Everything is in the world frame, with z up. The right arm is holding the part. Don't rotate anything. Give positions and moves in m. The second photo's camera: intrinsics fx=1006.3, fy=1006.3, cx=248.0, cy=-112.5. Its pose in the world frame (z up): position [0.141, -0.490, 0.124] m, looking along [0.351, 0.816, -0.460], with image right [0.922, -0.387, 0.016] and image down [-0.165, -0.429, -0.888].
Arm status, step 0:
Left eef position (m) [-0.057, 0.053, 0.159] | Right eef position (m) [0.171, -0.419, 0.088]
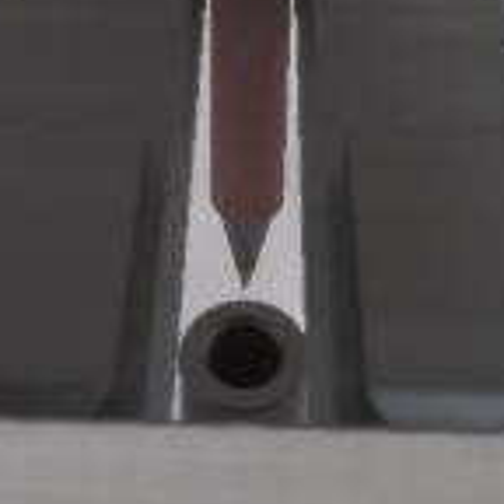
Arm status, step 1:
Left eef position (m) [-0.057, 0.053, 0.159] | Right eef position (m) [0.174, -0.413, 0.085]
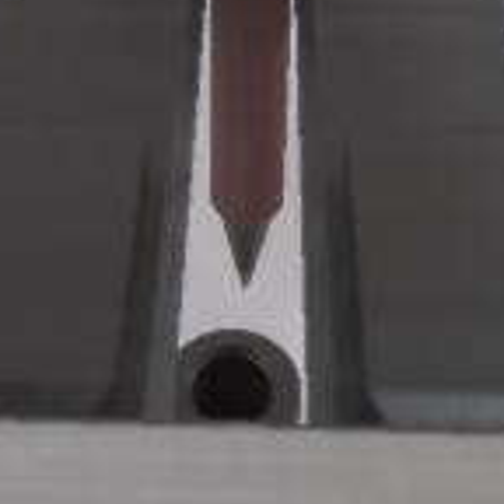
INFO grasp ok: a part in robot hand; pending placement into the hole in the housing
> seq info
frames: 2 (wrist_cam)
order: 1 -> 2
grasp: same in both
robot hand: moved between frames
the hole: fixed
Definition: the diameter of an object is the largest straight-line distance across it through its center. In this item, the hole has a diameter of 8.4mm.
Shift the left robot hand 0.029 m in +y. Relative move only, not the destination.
[0.000, 0.029, 0.000]
